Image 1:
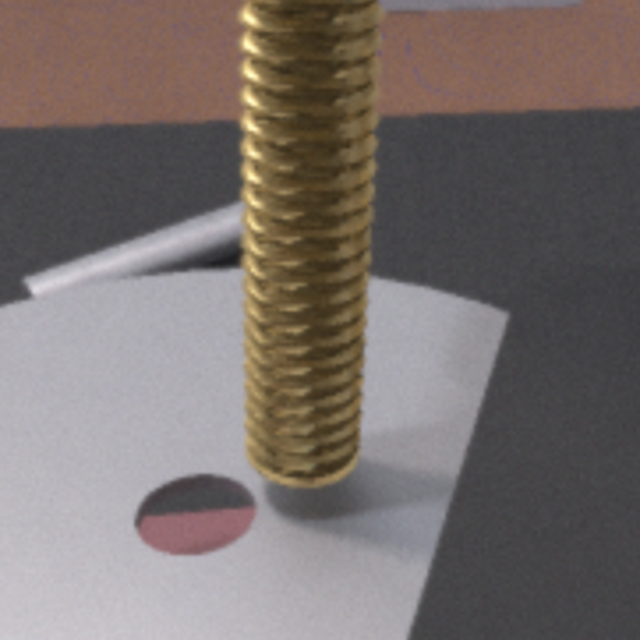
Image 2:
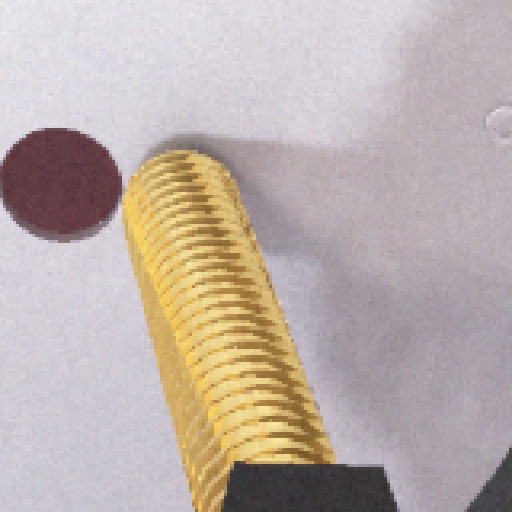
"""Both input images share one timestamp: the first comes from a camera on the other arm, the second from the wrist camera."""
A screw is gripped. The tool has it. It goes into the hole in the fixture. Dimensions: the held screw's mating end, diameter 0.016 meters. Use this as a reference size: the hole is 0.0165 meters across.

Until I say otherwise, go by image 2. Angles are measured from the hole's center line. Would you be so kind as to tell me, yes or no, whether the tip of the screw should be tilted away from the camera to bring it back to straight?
No

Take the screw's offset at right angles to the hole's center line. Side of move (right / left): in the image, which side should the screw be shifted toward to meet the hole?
Left

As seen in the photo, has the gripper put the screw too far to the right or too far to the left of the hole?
It has put it too far to the right.

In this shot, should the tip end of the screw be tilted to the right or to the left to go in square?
It should be tilted to the right.

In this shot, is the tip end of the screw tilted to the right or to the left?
It's tilted to the left.

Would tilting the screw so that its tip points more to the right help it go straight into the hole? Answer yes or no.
yes
